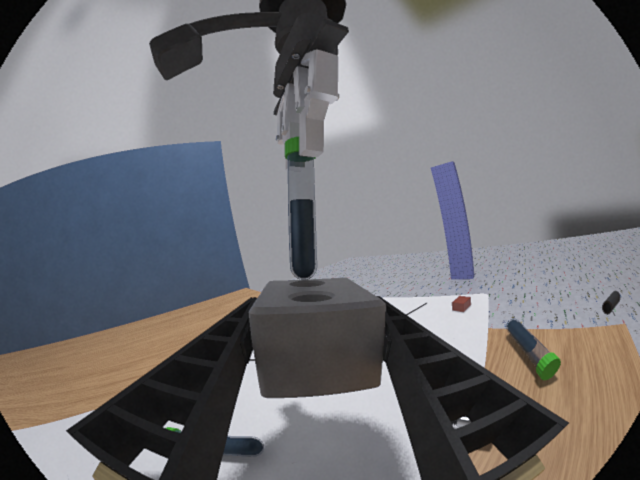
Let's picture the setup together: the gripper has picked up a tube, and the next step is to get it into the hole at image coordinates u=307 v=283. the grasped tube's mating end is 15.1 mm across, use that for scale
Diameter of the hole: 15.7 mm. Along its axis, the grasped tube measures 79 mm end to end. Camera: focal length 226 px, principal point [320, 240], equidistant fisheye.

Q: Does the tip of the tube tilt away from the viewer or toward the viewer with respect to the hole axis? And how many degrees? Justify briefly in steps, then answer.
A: If it were straight, the tube would be seen about 81° from end-on
It's seen about 81° from end-on
Its tail end leans 81 - 81 = 0°
Final answer: 0°

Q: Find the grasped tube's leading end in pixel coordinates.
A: [304, 279]

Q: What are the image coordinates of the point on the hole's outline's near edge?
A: [307, 286]

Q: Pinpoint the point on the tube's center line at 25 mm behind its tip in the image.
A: [302, 234]

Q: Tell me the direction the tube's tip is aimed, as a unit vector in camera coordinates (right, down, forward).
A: [0.03, 1.00, -0.01]

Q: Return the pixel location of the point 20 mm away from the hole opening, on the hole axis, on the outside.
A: [305, 243]

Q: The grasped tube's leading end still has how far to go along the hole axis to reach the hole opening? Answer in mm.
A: 0.1 mm

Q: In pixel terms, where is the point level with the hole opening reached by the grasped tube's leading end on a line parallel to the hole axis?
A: [304, 279]

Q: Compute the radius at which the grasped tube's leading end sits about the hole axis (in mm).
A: 11.2
